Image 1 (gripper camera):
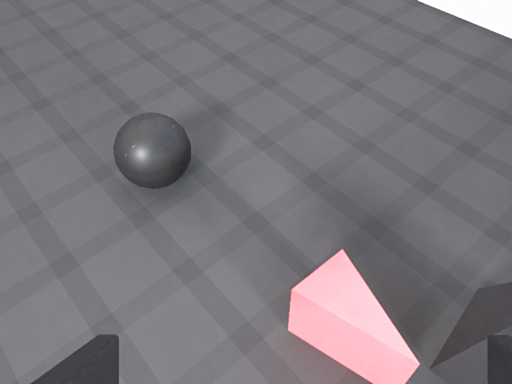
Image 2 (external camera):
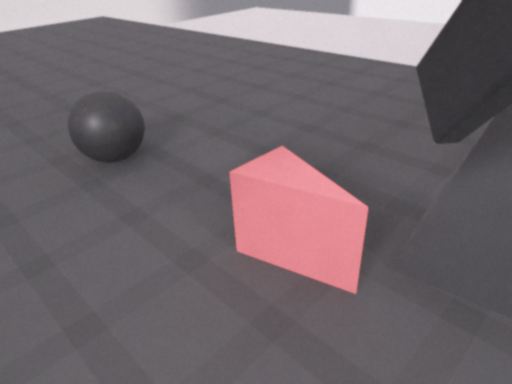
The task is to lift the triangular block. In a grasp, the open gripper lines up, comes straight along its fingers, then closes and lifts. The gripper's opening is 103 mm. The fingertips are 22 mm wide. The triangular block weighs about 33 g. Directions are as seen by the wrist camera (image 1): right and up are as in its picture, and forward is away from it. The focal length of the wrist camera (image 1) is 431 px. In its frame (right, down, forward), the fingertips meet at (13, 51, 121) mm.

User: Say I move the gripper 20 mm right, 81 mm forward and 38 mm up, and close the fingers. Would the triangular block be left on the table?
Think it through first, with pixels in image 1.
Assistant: Open fingertips: (215, 220) and (436, 219)
Their height above the table: 49 mm
Way in: clear.
Between the pads: nothing. They close 3 mm to the side of it.
Answer: Yes

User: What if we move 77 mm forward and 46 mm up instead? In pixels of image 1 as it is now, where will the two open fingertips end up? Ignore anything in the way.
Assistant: (172, 204) and (397, 203)
